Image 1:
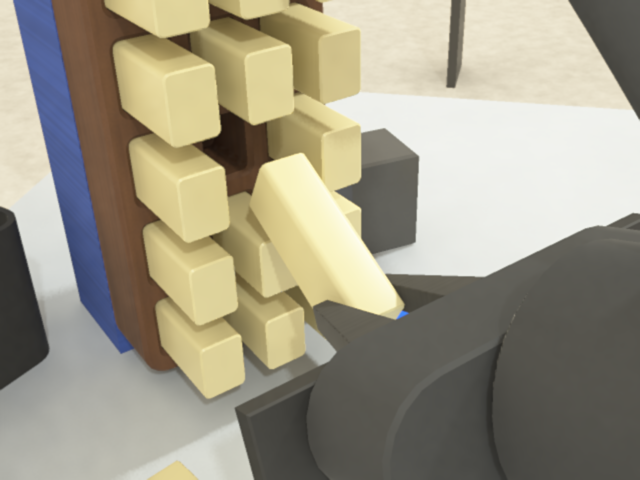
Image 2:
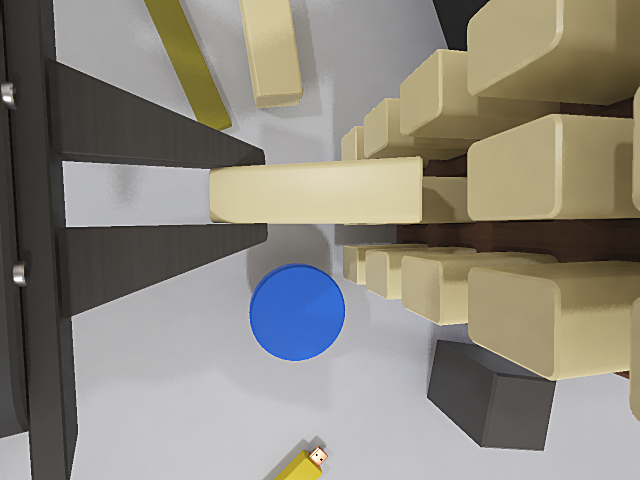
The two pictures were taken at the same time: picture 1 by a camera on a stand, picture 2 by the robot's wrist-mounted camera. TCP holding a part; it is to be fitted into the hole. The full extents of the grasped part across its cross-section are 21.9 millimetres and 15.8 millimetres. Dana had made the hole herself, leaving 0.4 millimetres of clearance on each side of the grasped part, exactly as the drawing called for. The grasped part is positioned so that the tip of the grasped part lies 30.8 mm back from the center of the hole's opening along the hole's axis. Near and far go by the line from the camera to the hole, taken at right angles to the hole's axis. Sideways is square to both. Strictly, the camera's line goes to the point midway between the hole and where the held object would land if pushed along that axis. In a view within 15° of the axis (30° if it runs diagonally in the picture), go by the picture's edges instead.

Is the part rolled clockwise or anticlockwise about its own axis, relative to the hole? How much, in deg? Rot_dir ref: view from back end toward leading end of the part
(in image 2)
0°
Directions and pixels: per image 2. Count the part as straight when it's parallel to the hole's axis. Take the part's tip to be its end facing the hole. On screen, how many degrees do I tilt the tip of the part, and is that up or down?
2°, down
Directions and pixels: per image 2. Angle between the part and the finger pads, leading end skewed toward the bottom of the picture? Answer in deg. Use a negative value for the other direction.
2
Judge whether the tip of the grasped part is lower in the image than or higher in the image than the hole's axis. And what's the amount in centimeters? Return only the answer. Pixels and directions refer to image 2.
0.00 cm
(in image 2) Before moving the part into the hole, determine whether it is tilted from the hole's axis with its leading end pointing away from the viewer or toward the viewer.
Toward
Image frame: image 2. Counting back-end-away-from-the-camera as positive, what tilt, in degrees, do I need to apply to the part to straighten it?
-28 degrees
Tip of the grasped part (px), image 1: (275, 179)
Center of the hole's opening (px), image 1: (227, 146)
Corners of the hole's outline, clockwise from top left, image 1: (202, 121), (245, 109), (250, 169), (208, 183)
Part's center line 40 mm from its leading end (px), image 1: (340, 281)
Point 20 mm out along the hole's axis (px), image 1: (257, 167)
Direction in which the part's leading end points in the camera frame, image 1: [-0.50, -0.78, 0.38]
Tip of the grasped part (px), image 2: (421, 192)
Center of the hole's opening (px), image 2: (519, 193)
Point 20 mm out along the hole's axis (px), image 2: (456, 193)
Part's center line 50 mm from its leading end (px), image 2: (252, 197)
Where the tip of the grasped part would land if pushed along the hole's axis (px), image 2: (520, 193)
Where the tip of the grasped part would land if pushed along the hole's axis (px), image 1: (227, 145)
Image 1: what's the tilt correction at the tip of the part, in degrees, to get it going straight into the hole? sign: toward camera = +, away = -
-20°
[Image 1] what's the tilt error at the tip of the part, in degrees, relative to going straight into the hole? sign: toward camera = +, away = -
+20°
